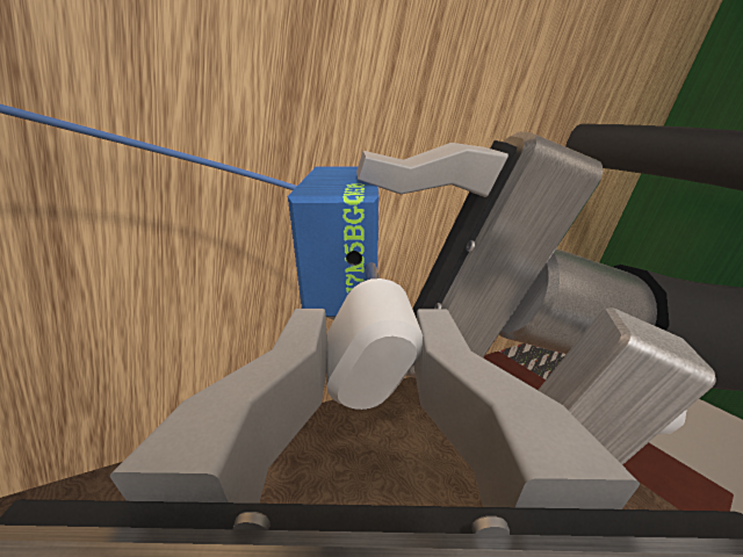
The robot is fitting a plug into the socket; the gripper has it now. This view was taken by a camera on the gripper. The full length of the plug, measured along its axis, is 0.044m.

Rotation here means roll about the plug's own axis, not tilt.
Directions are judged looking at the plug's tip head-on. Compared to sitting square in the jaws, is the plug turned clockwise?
no
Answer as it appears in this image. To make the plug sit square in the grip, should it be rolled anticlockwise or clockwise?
anticlockwise
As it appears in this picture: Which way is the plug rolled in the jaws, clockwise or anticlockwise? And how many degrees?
27 degrees clockwise
